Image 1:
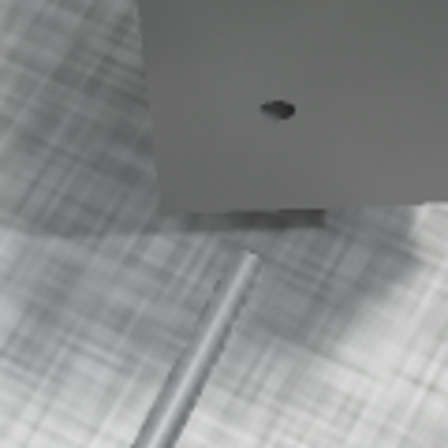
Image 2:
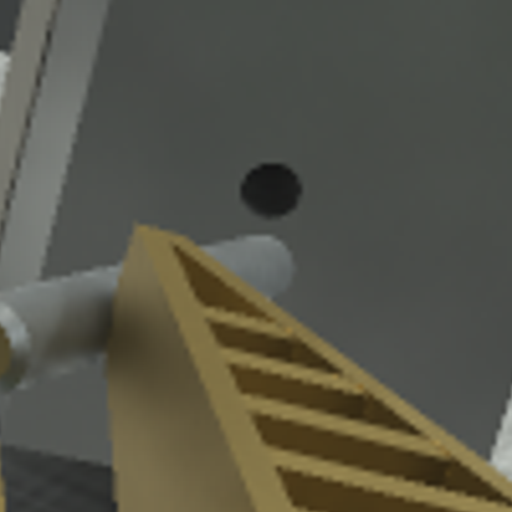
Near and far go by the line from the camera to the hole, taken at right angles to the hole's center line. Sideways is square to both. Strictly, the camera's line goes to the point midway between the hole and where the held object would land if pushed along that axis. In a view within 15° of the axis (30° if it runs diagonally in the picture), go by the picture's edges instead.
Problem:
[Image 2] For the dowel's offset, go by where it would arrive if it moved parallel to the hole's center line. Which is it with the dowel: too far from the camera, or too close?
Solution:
Too close to the camera, 4.2 mm.
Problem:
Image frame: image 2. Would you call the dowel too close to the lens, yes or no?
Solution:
Yes
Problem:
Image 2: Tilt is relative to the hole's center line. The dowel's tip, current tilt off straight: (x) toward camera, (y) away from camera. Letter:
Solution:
y
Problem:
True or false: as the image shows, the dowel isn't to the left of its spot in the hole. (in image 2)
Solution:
False
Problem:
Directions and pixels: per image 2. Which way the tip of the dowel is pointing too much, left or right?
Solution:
It points too much to the right.
